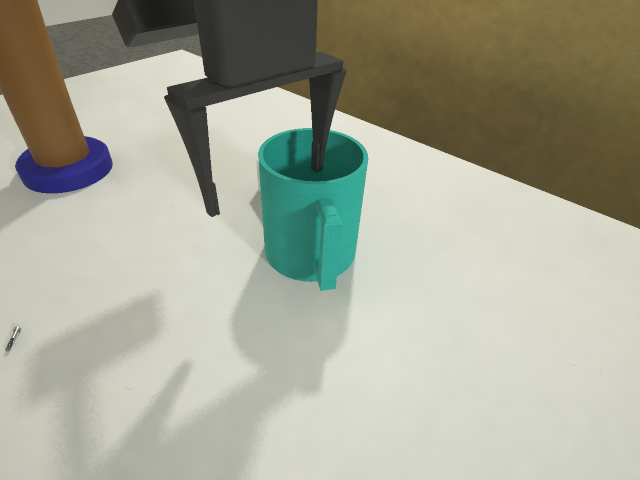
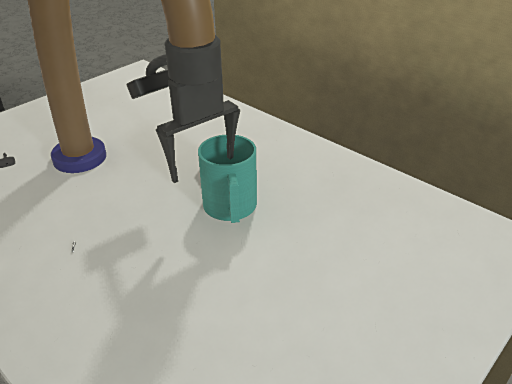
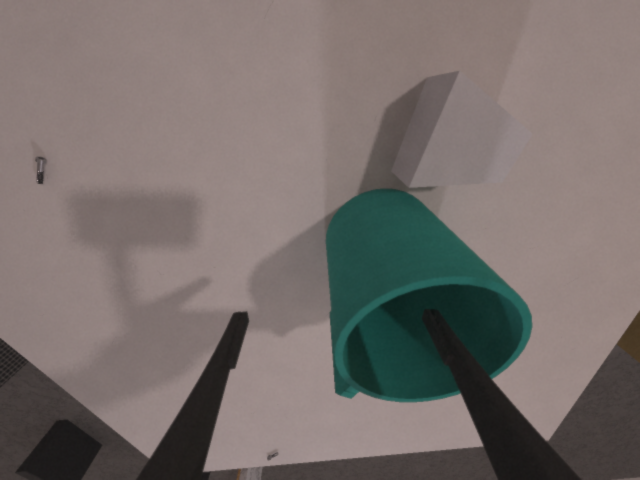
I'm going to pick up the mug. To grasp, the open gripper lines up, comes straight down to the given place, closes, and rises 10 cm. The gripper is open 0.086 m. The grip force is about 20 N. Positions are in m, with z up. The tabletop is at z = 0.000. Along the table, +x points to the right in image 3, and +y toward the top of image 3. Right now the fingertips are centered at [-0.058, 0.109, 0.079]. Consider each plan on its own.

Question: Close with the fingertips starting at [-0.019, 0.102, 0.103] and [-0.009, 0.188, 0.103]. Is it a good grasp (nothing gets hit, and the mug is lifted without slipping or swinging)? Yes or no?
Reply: No

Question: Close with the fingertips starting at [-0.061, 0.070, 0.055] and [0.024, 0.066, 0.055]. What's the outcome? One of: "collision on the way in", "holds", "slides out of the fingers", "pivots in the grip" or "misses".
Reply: holds

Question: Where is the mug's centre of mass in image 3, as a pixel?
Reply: [387, 279]

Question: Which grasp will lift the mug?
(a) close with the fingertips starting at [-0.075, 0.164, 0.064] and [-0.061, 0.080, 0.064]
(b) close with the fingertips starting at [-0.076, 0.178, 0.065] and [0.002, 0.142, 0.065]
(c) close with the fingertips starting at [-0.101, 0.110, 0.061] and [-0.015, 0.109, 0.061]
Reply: (c)

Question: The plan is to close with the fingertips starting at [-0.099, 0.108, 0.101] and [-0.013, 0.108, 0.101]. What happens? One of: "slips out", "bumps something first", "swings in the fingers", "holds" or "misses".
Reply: misses

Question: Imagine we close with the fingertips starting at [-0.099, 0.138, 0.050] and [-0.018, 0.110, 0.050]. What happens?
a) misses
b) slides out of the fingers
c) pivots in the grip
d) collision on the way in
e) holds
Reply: e

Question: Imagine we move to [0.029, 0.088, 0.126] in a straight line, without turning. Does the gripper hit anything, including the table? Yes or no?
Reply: Yes

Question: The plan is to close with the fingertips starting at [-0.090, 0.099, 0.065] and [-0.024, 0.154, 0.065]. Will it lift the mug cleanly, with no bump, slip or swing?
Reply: No.

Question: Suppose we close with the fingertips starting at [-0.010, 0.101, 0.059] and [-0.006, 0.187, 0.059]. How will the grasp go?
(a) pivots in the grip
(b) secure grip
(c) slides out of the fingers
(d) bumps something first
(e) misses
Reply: b

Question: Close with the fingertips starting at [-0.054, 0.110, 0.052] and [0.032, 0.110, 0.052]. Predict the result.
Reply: A finger hits the mug on the way in.
